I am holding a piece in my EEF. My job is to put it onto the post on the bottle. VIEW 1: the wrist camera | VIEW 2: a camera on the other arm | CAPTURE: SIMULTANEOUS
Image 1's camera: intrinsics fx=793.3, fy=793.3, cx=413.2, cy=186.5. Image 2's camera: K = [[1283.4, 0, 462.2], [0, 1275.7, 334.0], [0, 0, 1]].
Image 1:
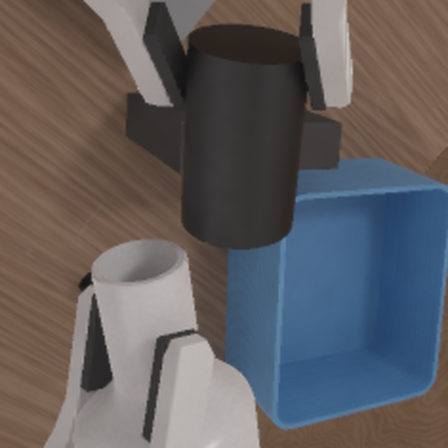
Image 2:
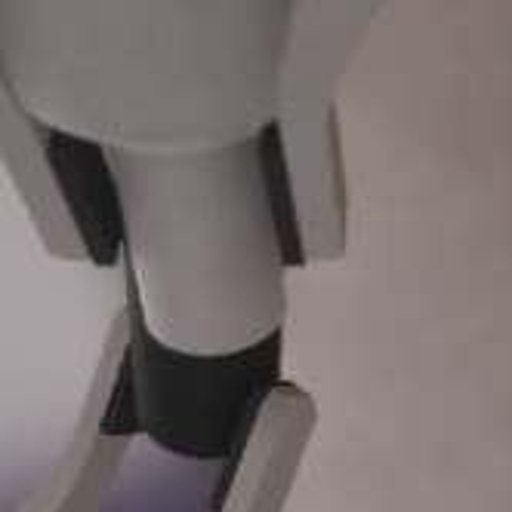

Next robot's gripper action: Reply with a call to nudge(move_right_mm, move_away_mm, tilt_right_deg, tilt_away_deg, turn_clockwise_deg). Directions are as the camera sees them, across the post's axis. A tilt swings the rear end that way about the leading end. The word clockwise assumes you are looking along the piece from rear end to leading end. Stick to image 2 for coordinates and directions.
nudge(-0.1, -14.3, 6, -7, 0)
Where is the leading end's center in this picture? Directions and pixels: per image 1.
[237, 221]
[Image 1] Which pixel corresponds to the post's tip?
[139, 261]
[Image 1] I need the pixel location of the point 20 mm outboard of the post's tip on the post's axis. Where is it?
[115, 121]
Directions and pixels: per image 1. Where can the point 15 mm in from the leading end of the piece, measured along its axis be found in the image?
[244, 124]
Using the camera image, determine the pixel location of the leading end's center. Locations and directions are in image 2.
[204, 229]
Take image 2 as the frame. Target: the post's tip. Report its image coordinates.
[216, 310]
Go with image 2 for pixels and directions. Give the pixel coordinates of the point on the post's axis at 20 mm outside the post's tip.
[242, 467]
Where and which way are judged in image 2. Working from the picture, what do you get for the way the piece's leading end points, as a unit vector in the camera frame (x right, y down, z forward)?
[0.13, -0.68, -0.72]
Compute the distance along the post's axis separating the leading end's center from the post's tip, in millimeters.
1.3
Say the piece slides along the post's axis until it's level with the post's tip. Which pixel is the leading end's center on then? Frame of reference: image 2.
[202, 217]
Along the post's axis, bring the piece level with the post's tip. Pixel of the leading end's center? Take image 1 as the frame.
[238, 229]
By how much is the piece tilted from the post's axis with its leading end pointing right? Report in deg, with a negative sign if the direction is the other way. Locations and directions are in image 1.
-9
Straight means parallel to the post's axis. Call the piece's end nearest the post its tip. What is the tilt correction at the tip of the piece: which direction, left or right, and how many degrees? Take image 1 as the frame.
Right, 9°
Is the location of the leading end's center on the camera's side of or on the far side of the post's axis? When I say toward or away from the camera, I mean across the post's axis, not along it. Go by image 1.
far side
